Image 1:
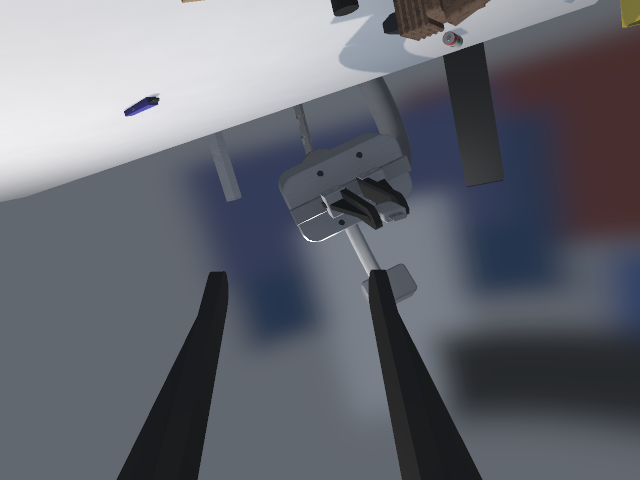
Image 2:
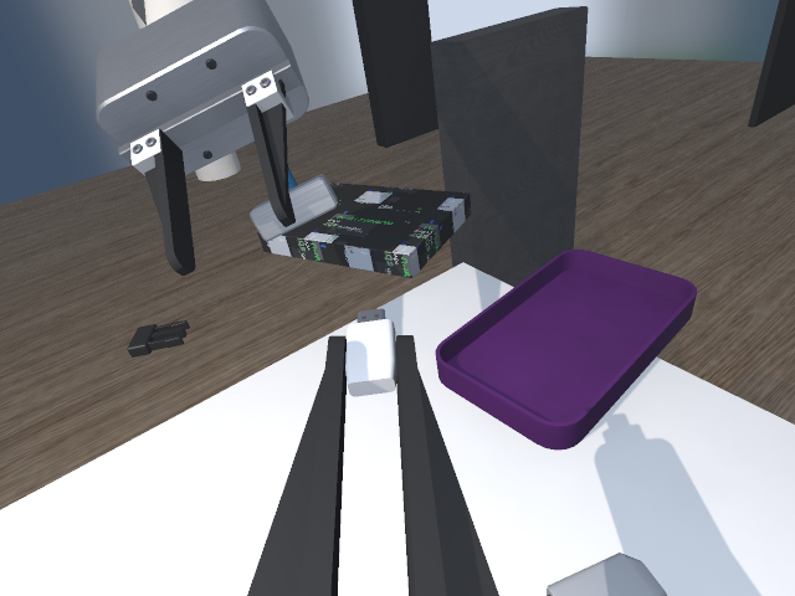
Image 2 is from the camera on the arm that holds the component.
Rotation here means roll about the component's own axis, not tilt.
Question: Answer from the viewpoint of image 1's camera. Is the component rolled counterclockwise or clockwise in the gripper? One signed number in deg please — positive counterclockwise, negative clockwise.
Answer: -10.0
